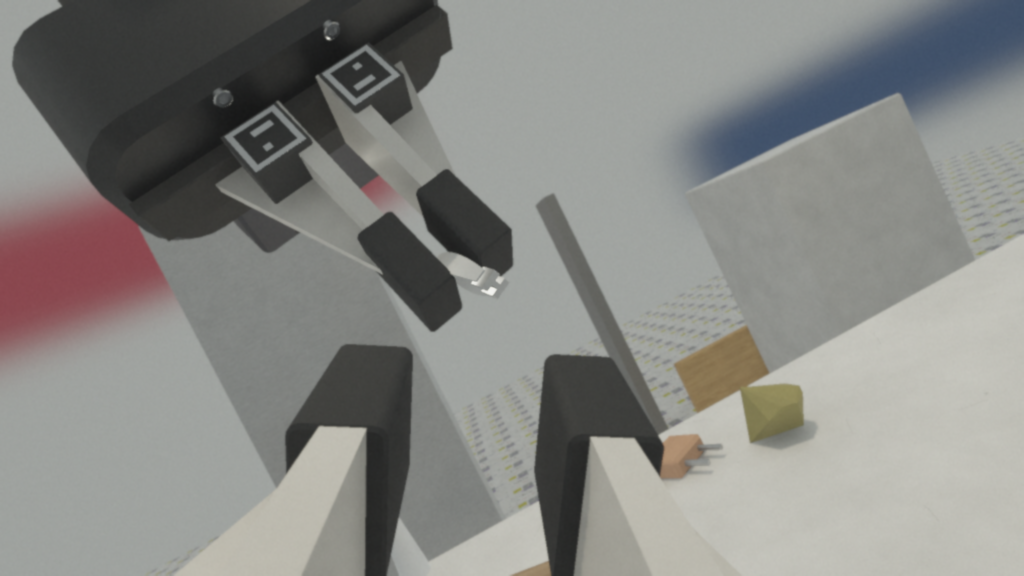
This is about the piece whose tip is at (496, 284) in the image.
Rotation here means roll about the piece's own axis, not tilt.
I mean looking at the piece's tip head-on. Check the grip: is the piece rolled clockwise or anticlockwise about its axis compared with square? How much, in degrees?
anticlockwise, 16°
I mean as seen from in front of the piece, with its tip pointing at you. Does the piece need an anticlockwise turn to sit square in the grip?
no
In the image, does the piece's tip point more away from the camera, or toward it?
toward
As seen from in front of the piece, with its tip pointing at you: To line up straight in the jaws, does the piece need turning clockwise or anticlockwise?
clockwise
